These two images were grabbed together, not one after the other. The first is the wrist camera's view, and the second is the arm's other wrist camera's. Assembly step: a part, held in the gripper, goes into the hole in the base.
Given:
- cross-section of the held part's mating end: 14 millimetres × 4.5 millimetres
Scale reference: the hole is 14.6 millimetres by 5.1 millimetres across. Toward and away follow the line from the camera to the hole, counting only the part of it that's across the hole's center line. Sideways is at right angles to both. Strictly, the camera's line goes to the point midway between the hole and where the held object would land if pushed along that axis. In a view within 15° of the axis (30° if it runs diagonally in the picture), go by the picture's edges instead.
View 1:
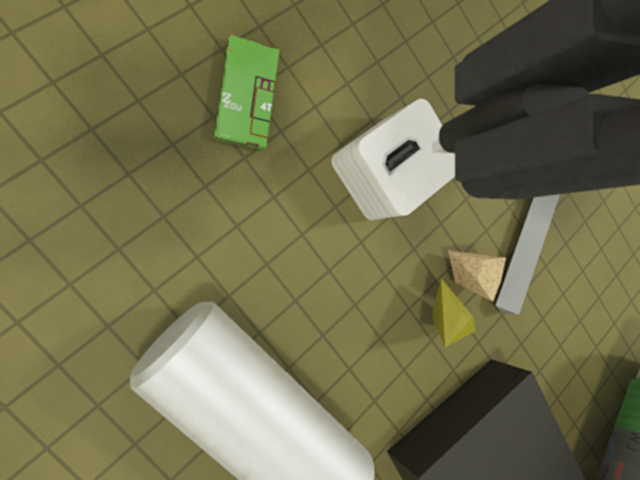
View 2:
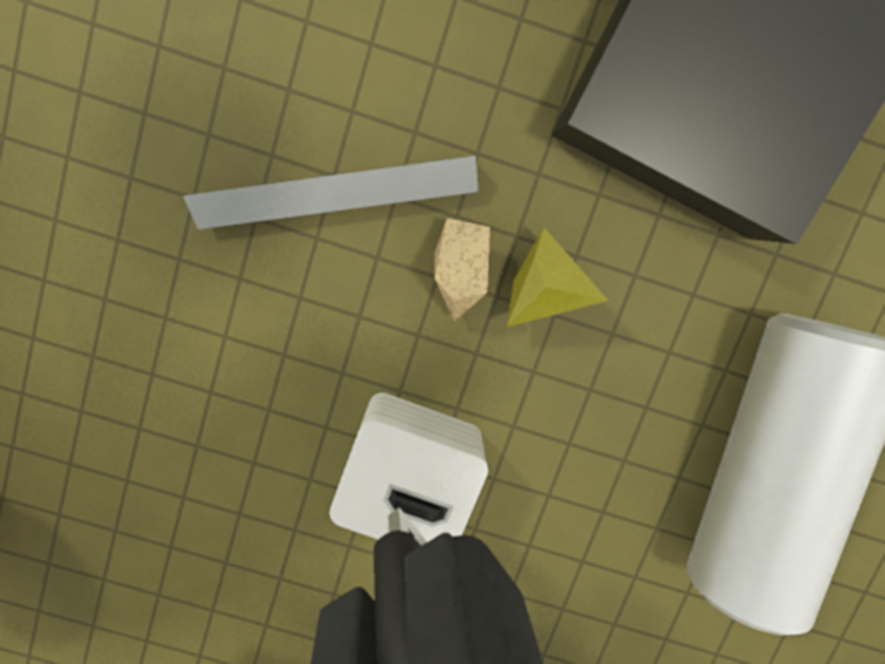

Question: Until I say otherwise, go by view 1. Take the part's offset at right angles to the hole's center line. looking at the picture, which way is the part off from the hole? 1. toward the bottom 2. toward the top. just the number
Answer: 1
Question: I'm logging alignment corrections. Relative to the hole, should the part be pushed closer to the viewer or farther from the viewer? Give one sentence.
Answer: It should be pushed closer to the viewer.
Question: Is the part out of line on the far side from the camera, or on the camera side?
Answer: On the far side from the camera, 3.4 mm.
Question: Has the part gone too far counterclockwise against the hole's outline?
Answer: No
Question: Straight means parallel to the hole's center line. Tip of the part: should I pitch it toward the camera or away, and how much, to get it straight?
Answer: Toward, 10°
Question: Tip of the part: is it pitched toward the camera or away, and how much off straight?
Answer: Away, 10°
